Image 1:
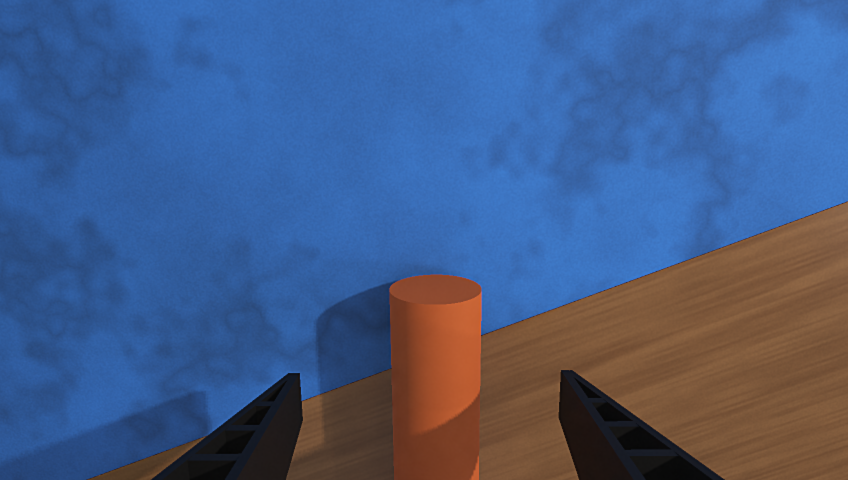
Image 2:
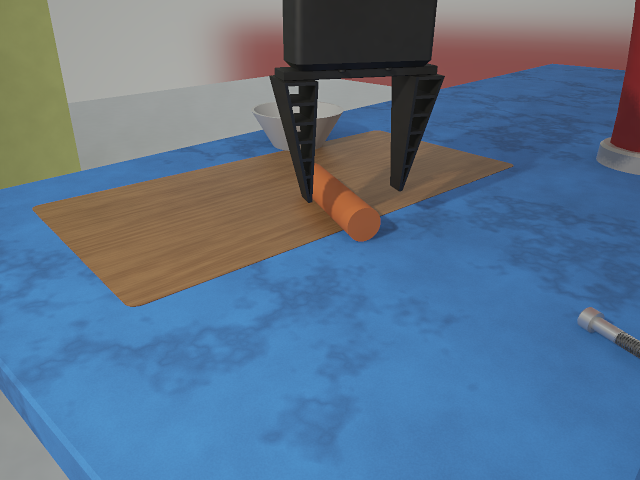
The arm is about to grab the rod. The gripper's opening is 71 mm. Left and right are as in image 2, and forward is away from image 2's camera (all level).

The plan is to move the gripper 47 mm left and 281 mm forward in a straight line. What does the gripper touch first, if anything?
The bowl
